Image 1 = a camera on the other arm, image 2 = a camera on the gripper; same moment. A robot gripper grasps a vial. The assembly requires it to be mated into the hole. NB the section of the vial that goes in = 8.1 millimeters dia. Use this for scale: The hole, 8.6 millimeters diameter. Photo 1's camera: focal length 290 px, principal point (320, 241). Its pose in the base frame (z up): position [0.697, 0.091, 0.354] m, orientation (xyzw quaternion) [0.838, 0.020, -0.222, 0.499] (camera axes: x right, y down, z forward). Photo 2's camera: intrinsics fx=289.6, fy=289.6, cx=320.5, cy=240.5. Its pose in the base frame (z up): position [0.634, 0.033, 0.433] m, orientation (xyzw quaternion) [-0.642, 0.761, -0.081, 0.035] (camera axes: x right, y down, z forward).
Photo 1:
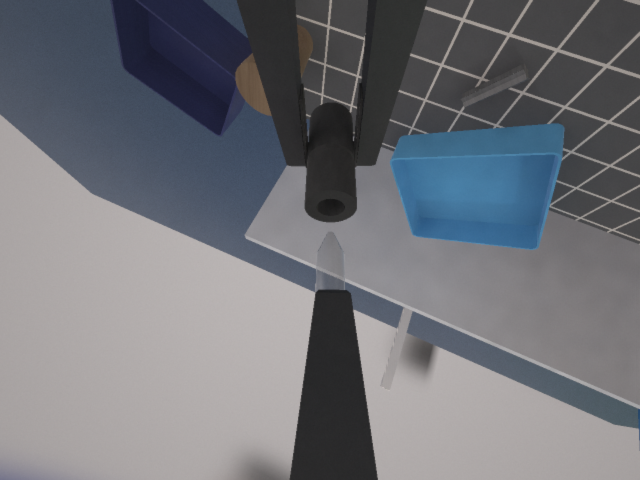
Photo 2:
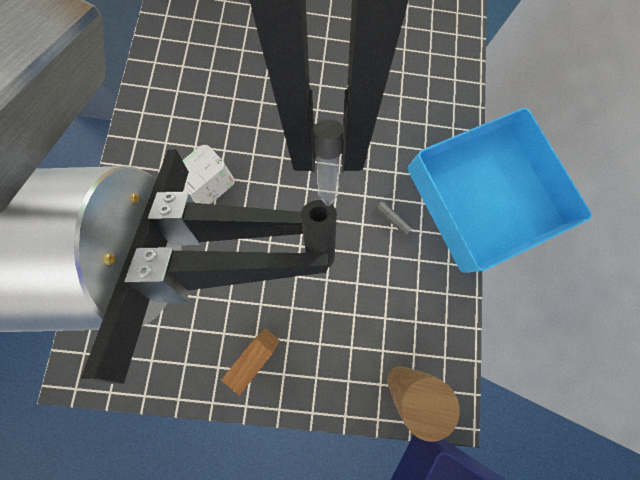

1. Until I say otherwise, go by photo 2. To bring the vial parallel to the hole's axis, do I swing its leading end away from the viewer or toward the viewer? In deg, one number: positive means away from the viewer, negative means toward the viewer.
0.0
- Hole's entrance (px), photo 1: (330, 207)
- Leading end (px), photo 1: (330, 233)
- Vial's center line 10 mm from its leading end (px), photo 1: (330, 262)
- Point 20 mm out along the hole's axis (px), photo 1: (330, 267)
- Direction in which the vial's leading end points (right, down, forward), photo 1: [0.02, -0.86, 0.51]
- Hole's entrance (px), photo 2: (318, 213)
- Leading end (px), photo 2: (328, 204)
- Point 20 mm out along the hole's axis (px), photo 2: (317, 182)
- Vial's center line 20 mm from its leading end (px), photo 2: (328, 169)
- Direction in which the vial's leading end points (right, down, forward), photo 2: [0.02, 0.53, 0.85]
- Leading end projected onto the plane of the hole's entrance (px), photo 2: (327, 213)
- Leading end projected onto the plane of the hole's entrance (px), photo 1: (330, 215)
